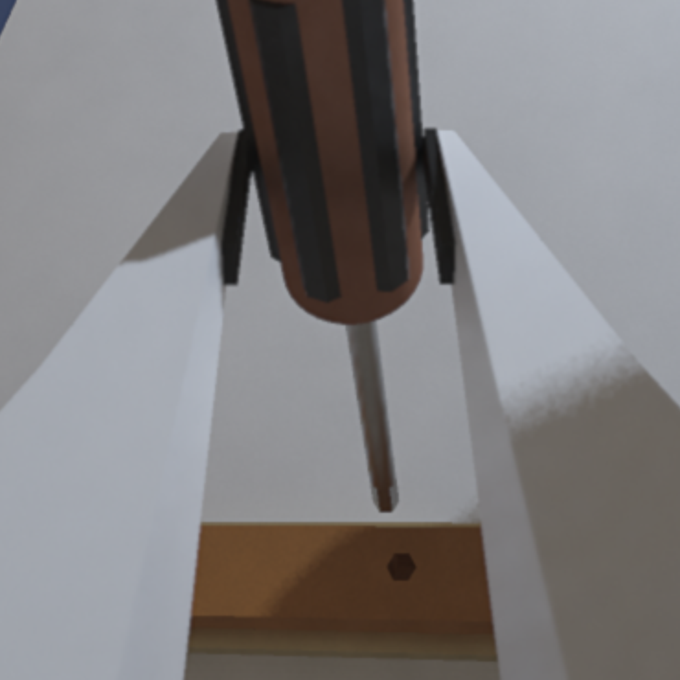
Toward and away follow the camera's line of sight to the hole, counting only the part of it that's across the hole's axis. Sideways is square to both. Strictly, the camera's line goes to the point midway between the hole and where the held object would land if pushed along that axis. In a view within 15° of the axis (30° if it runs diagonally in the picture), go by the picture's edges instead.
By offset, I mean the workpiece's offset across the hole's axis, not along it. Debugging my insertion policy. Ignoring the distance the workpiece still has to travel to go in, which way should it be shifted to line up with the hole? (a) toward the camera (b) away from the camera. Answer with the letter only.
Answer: a
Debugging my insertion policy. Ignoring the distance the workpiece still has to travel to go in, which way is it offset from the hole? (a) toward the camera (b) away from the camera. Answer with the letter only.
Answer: b
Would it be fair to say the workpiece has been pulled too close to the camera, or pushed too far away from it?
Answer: pushed
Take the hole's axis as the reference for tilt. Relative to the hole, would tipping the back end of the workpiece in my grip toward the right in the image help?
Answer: No
